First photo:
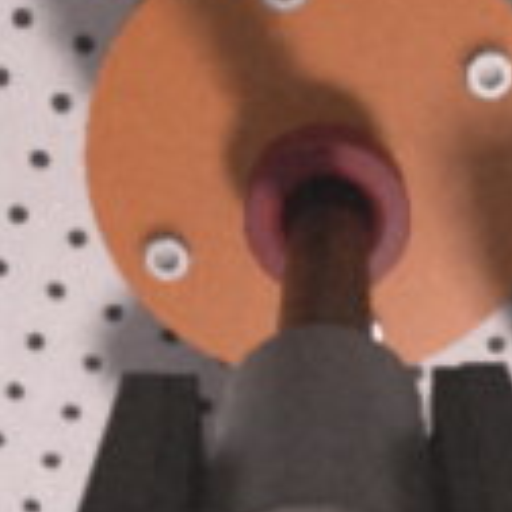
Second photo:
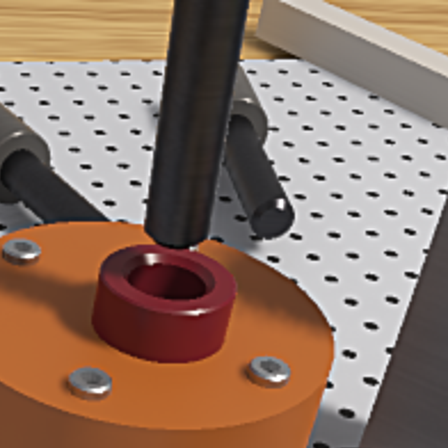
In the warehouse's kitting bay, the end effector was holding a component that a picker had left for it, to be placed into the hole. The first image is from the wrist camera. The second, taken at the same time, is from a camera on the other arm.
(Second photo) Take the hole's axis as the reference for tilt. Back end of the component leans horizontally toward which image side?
Left
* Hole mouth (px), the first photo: [327, 222]
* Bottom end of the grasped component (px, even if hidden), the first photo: [328, 239]
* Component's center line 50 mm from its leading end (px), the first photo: [322, 408]
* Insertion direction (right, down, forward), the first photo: [0.00, -0.36, 0.93]
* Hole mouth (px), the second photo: [168, 276]
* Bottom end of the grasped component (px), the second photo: [175, 238]
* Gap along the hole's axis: 6.8 mm
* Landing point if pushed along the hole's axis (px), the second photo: [167, 275]
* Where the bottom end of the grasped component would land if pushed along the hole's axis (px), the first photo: [326, 221]
